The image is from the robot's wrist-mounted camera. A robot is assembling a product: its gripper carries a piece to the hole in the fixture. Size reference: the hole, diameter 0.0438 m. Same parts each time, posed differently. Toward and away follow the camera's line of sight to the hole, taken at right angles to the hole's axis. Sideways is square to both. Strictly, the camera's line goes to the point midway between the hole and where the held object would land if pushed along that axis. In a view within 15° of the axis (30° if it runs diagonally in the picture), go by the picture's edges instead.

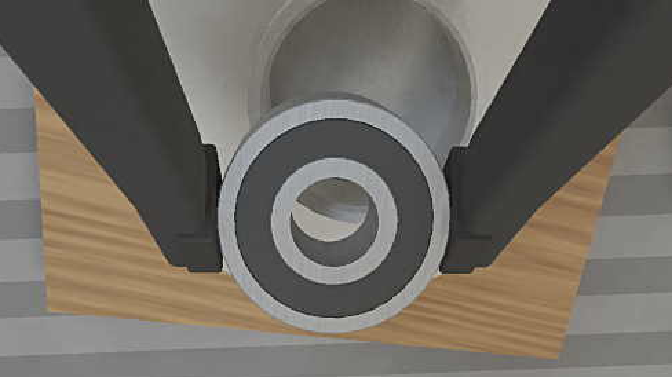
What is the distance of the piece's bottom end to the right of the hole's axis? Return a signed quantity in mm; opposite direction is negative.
-8
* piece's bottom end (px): (329, 202)
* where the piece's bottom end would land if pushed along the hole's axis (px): (328, 186)

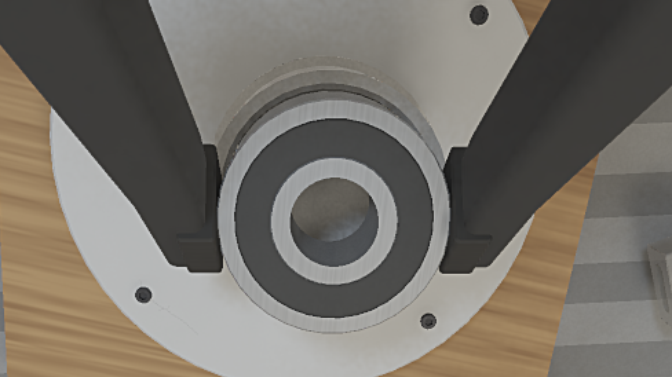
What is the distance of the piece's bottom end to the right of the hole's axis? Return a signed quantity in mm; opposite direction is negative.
0
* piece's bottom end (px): (329, 202)
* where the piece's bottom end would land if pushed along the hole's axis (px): (329, 199)

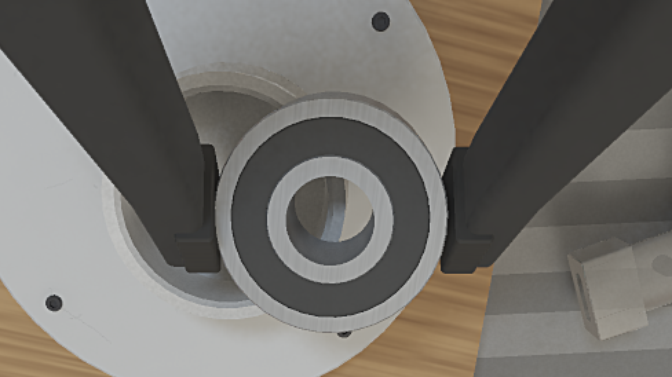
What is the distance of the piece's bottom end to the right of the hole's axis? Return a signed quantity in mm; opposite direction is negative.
23
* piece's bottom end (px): (333, 202)
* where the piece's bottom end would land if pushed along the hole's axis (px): (333, 201)

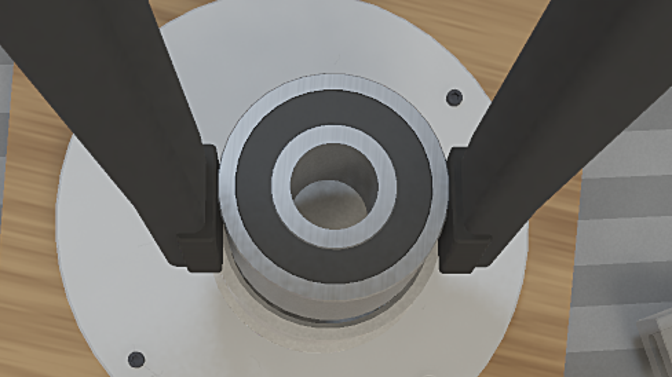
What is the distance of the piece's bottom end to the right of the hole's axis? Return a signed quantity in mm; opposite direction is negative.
0
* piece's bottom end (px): (328, 218)
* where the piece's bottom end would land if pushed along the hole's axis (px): (326, 222)

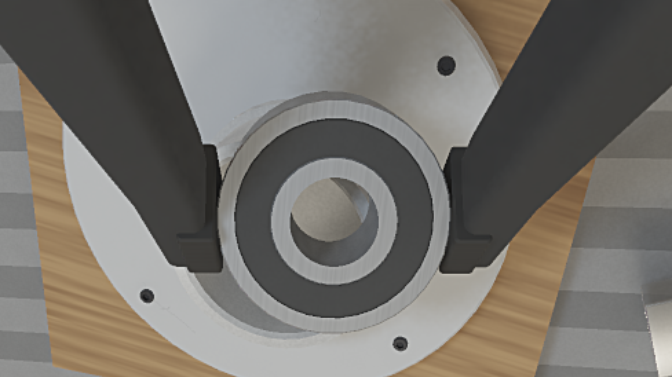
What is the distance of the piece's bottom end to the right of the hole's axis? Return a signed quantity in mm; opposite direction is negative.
15
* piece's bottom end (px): (329, 202)
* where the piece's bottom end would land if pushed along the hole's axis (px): (336, 190)

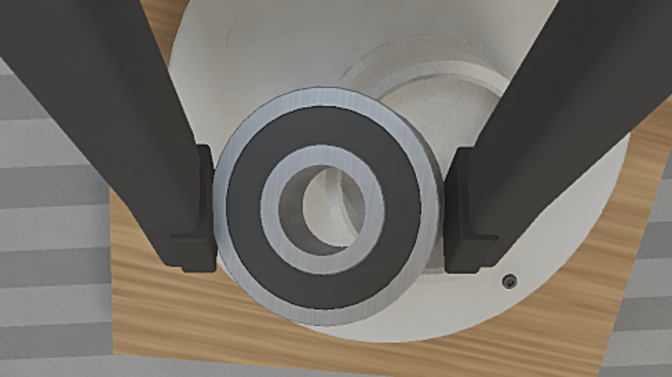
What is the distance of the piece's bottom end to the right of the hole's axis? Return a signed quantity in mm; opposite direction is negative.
-21
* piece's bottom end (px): (341, 206)
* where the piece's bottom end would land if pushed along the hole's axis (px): (337, 183)

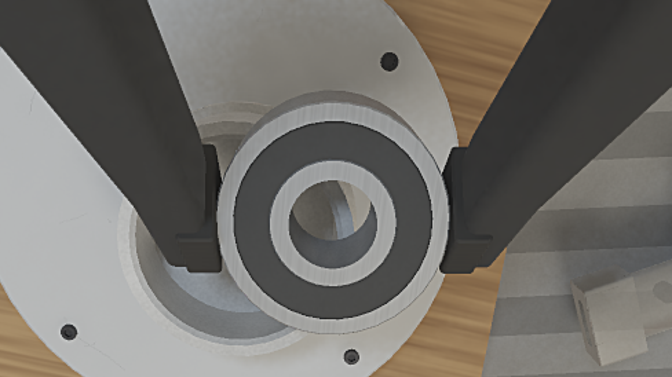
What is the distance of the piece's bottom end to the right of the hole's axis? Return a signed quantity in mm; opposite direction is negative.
20
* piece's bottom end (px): (331, 201)
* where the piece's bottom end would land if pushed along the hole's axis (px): (330, 198)

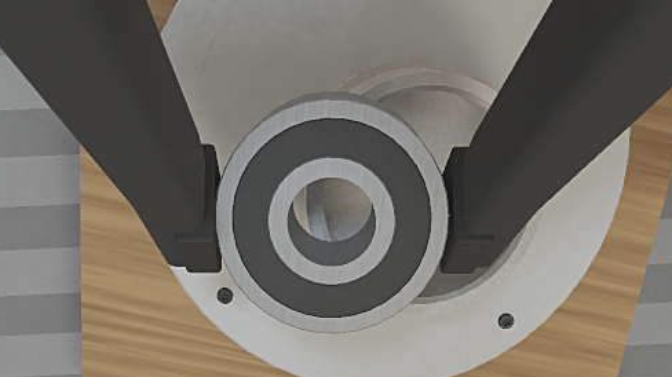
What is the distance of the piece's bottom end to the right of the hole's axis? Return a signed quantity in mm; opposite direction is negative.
-20
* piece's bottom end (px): (332, 202)
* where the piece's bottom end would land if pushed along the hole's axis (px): (331, 199)
